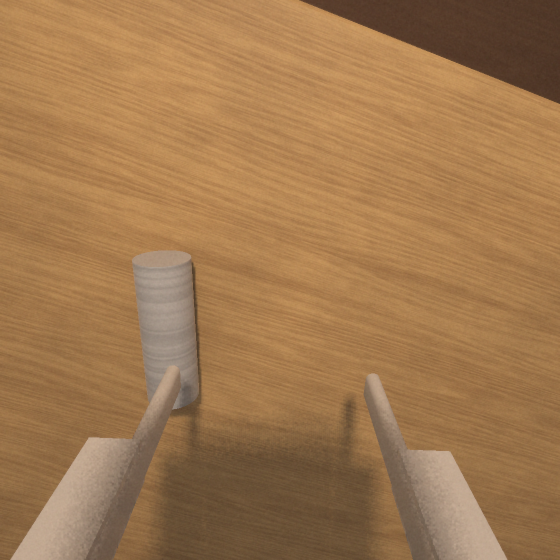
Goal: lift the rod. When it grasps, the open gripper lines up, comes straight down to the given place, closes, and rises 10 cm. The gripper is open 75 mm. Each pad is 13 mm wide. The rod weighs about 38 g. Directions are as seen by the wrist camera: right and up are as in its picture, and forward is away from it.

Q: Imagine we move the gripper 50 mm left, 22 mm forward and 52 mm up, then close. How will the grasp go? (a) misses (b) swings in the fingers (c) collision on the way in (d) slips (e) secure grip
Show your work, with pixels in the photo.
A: Open fingertips: (85, 253) and (246, 260)
Their height above the table: 14 mm
Way in: clear.
The fingers overlap it by 12 mm from their tips.
Width at the pads: 25 mm
Once gripped, the pads press on it about 10° from head-on.
Weight: about 38 g
Center of mass: (168, 330), 36 mm horizontally from the middle of where it's gripped
The pads can hold that.
Answer: e
